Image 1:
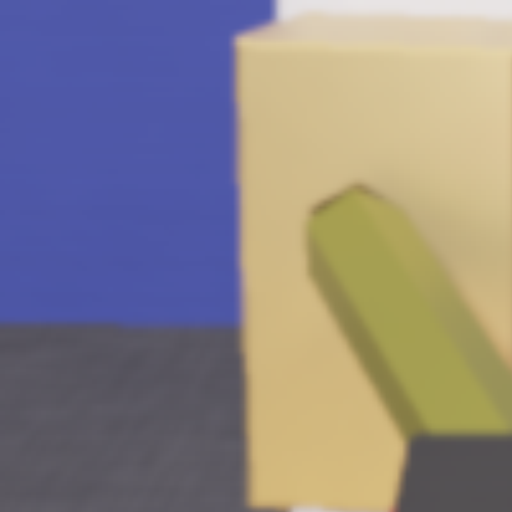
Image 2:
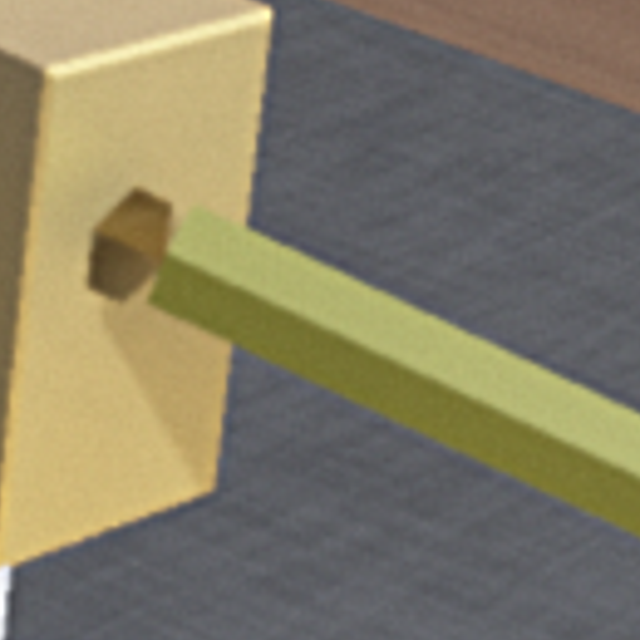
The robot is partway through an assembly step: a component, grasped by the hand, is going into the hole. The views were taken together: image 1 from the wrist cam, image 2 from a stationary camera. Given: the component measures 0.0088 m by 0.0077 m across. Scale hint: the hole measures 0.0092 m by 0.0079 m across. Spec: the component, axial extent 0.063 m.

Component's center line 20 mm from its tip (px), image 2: (430, 376)
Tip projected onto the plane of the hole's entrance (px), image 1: (364, 231)

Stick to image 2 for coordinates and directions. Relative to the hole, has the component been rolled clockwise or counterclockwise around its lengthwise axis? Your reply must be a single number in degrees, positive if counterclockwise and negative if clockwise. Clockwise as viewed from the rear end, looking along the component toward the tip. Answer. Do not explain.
1
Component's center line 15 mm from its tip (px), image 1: (414, 336)
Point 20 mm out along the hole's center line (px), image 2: (340, 346)
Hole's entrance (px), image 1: (360, 239)
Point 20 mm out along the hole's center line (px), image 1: (294, 296)
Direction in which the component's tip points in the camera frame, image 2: [-0.90, -0.43, -0.05]
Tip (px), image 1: (354, 240)
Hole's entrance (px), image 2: (129, 245)
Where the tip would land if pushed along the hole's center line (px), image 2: (134, 236)

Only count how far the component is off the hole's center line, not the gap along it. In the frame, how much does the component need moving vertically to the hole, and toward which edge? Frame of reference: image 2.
0.8 mm, toward the bottom edge
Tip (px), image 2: (171, 253)

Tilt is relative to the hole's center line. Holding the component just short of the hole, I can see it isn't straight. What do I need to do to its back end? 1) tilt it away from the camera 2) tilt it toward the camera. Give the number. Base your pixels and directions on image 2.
2

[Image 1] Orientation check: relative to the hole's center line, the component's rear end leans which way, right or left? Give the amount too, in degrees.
Right, 29 deg
